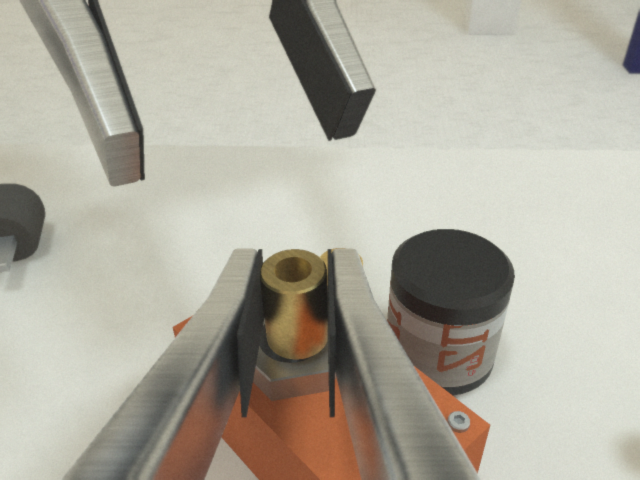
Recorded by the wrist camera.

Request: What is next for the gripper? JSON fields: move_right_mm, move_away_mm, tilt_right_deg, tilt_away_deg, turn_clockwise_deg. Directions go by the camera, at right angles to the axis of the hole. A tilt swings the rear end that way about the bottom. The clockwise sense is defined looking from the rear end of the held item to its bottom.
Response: {"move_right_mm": -1.6, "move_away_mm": 2.0, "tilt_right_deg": 1, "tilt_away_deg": 1, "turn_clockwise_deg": 0}
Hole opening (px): [291, 336]
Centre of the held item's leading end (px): [297, 335]
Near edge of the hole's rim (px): [292, 362]
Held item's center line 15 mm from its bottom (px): [294, 293]
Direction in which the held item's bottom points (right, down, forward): [0.02, 0.78, 0.63]
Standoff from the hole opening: 2.5 mm
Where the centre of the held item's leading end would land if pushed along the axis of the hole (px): [297, 342]
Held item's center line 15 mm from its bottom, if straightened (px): [295, 293]
